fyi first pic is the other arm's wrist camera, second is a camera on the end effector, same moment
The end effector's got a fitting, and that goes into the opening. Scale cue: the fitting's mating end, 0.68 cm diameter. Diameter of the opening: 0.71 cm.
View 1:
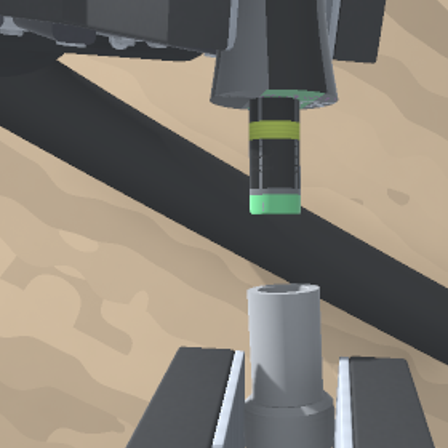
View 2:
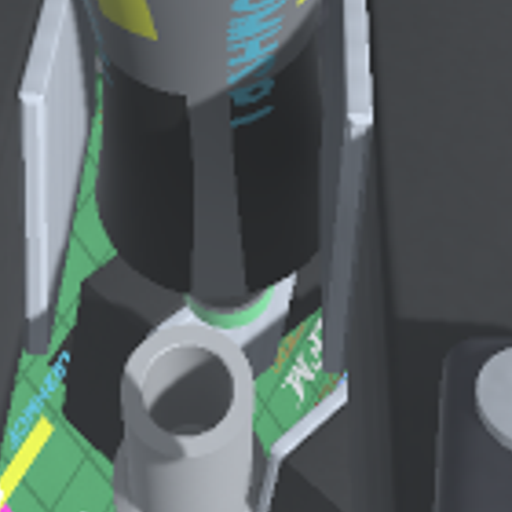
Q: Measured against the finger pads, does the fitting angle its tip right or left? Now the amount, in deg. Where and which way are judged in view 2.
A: Right, 4°
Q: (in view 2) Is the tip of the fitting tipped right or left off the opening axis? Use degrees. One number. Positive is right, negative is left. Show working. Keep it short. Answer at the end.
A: Tip at (228, 286)
30 mm back along its center line: (209, 45)
If it were straight, that would be at (229, 45)
The difference has a component of 20.4 px left
At about 16.31 px/mm, that's 20.4 / 16.31 = 1.3 mm
Its back end leans asin(1.3 / 30) = 2° that way, so its tip points right
=> 2
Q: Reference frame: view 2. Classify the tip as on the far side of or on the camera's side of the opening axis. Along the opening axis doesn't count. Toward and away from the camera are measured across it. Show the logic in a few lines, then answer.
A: View 2: tip at (228, 286), opening at (187, 388)
View 1: tip at (275, 213), opening at (283, 288)
Let g be the gap along the axis, d the offset away from view 2's camera, and s the offset to the right in view 2
s ≈ 3.2 mm
In view 2 it looks 6.8 mm out along the axis: 0.41 g + 0.91 d - 0.03 s = 6.8
In view 1 it looks 10.2 mm out along the axis: 0.99 g - 0.11 d - 0.1 s = 10.2
Solving: g = 10.9 mm, d = 2.7 mm
=> Far side
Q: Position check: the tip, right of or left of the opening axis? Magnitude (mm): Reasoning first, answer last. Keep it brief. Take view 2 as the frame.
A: Tip at (228, 286), opening at (187, 388)
Gap along the axis ≈ 10.9 mm
Pushed straight in, it lands at (228, 353)
Its miss has a component of 41.0 px right
Scale that way ≈ 12.68 px/mm
Offset = 41.0 / 12.68 = 3.2 mm
=> Right, 3.2 mm
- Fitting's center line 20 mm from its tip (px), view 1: (273, 61)
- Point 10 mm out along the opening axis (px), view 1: (280, 218)
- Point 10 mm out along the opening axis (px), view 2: (185, 328)
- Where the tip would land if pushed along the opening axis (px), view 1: (278, 293)
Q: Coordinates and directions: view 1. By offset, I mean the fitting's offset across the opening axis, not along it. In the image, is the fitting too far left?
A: Yes
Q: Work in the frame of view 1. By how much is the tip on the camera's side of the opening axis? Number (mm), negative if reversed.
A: 4.2
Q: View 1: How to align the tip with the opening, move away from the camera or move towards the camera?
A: Away
